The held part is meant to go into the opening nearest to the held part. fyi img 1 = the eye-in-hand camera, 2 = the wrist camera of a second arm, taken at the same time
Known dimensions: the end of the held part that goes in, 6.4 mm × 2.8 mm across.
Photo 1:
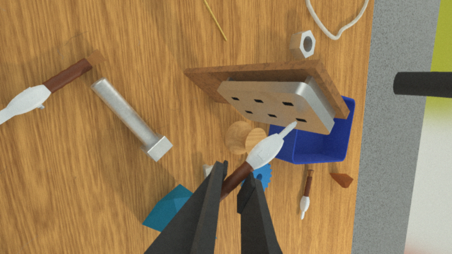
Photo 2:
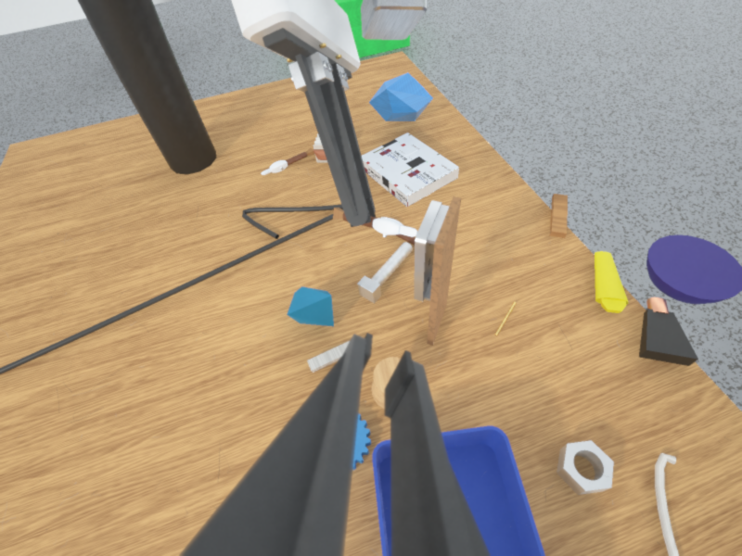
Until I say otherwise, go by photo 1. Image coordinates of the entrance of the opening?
x=301, y=120

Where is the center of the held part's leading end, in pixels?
x=295, y=122

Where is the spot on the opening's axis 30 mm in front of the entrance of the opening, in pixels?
x=280, y=161

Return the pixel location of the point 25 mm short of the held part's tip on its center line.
x=266, y=149

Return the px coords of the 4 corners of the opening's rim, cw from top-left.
x=295, y=117, x=304, y=119, x=307, y=122, x=297, y=120

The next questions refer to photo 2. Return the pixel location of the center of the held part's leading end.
x=416, y=233

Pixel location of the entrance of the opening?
x=420, y=238

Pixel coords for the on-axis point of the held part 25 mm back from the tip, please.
x=389, y=226

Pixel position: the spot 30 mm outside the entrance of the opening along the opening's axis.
x=382, y=230

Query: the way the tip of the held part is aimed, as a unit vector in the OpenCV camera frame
[0.78, 0.27, -0.56]

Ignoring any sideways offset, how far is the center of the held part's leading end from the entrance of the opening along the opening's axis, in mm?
4.3 mm

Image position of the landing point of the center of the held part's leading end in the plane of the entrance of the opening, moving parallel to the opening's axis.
x=422, y=234

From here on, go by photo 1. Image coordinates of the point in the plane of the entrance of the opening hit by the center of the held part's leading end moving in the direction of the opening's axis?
x=298, y=116

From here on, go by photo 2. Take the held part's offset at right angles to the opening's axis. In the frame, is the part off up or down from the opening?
up

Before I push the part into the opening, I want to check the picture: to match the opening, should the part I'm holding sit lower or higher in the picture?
lower

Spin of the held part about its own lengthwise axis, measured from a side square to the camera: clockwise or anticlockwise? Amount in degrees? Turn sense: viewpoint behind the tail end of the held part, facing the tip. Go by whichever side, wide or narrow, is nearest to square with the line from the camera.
Can't tell exactly from this view: somewhere between 39° clockwise and 14° anticlockwise. A closer look or another angle would help.

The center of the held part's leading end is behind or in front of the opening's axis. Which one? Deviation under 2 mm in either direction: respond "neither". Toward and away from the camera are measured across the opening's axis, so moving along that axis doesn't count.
behind

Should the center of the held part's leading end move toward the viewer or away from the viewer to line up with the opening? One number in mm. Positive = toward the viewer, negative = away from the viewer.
+2.7

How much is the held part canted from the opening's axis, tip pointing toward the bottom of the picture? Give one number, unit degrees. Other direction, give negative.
+1

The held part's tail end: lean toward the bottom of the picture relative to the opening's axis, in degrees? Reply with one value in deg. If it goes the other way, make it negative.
-1

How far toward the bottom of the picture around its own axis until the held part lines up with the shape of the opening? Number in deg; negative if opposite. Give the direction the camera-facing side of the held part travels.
+37

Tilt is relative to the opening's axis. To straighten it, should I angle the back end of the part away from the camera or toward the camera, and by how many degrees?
Toward the camera, 18 degrees

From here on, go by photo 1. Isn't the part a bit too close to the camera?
Yes

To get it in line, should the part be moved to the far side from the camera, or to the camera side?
To the far side from the camera, 3.4 mm.
